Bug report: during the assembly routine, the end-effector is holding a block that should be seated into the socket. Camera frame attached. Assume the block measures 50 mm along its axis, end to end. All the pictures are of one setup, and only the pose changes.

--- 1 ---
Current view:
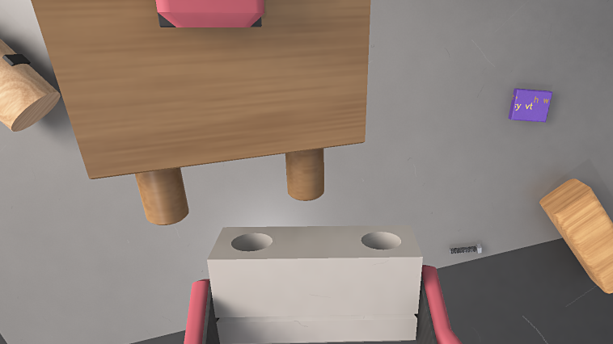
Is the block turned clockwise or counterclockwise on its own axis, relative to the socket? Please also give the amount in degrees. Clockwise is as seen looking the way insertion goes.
counterclockwise, 19 degrees

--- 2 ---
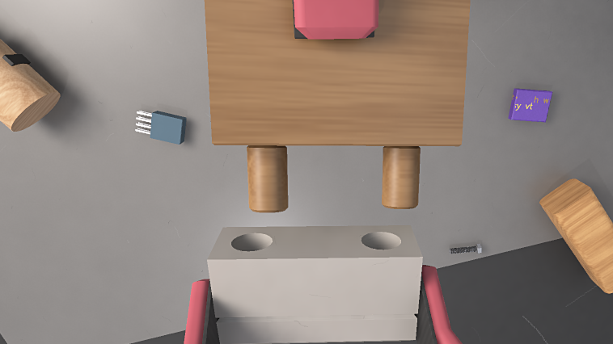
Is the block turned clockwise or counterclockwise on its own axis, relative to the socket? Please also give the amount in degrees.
counterclockwise, 10 degrees
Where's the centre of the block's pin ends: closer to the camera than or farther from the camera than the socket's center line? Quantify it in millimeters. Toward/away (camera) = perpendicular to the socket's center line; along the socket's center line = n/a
farther, 0.1 mm
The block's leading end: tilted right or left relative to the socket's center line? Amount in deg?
left, 1 degree

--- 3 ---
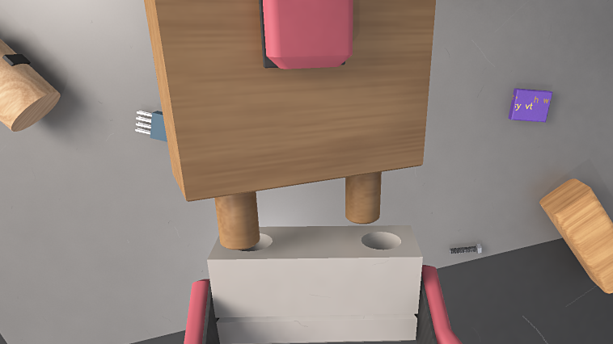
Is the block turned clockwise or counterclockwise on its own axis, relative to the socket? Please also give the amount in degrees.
counterclockwise, 25 degrees
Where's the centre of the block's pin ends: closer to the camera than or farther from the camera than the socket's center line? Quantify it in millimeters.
farther, 0.4 mm
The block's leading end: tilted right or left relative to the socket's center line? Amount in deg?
0 degrees

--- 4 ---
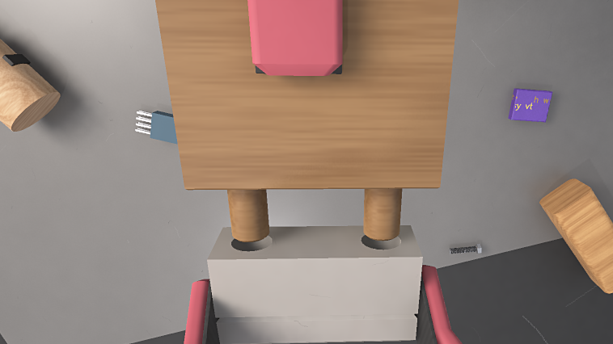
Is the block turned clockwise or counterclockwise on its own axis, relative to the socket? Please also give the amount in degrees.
0 degrees
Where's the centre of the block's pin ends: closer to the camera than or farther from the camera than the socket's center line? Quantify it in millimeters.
0.0 mm
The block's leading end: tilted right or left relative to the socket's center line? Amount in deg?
0 degrees

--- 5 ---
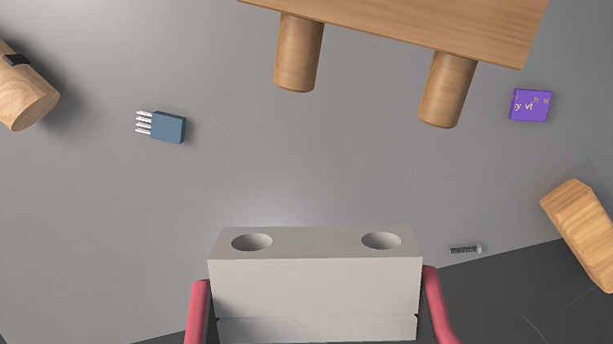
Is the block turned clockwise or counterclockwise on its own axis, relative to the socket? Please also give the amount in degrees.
clockwise, 10 degrees
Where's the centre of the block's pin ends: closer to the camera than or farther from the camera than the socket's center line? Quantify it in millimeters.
farther, 0.1 mm
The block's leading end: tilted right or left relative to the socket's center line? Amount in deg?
left, 11 degrees
